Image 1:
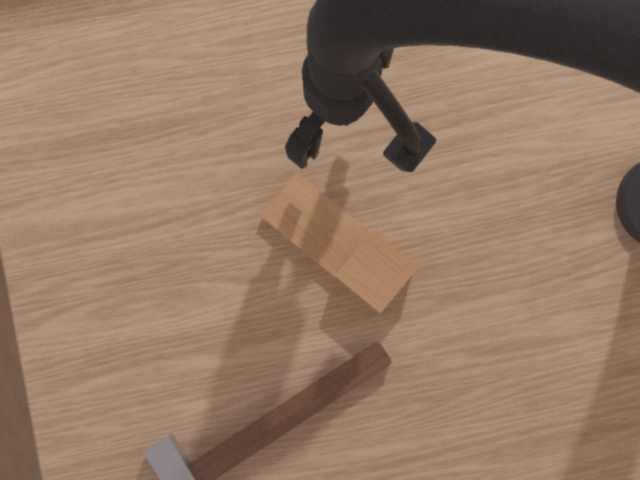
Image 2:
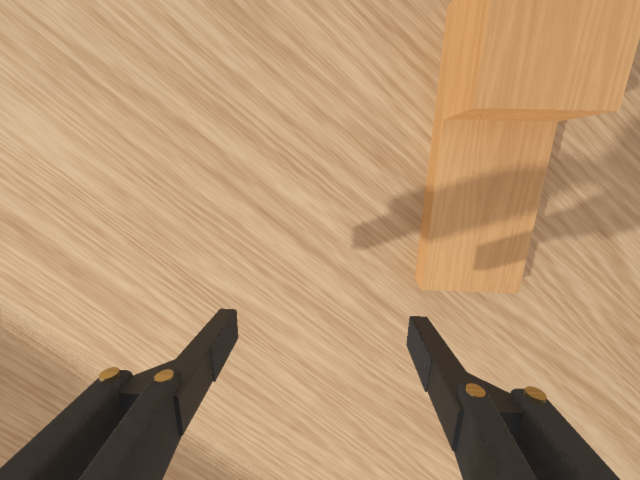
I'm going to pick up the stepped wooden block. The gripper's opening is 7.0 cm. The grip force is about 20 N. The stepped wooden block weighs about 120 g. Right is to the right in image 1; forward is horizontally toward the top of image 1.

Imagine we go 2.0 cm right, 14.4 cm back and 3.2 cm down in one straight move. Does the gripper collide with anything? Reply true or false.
true
